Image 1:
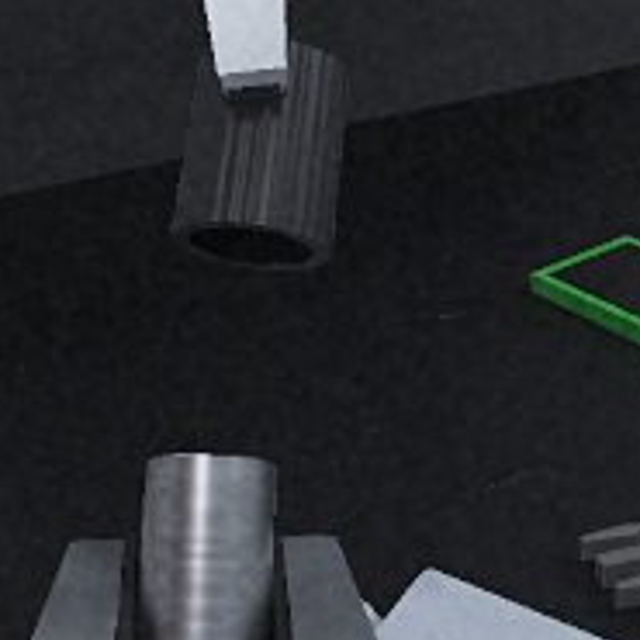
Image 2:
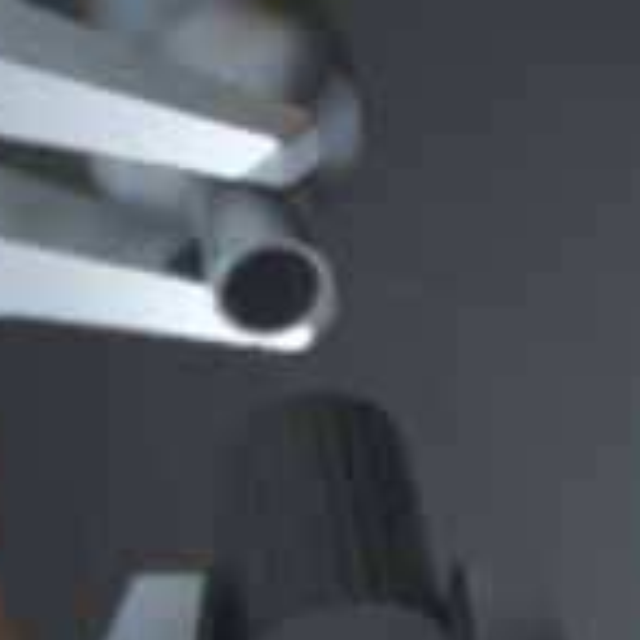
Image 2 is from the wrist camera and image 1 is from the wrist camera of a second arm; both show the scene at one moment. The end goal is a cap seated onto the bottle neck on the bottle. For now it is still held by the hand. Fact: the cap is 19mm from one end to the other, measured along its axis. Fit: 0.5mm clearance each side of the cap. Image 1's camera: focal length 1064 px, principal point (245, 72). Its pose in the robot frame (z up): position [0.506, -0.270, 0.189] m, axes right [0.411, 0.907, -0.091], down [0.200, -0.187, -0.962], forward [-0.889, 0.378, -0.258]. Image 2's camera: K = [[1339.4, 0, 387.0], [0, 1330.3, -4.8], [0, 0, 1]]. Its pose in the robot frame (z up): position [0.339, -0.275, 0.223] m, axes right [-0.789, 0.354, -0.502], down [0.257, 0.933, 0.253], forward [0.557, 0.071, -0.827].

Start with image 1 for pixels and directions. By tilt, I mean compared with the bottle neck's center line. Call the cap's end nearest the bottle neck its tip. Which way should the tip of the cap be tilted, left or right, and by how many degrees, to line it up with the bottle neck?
Right, 6 degrees
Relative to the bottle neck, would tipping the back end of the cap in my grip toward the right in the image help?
No
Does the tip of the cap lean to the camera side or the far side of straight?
It leans to the far side, by 3°.
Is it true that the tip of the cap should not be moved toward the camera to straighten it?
No
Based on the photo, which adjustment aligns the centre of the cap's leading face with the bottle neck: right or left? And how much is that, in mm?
left, 3.2 mm
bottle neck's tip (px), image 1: (210, 462)
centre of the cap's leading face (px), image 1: (250, 247)
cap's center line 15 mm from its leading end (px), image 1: (269, 109)
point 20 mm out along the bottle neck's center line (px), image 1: (218, 250)
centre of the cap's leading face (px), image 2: (307, 464)
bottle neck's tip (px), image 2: (272, 290)
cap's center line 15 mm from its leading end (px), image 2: (334, 624)
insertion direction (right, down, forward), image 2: [-0.23, -0.37, 0.90]
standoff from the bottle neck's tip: 20.3 mm
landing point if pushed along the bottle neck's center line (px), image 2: (271, 318)
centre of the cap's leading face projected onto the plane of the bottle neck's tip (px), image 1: (245, 463)
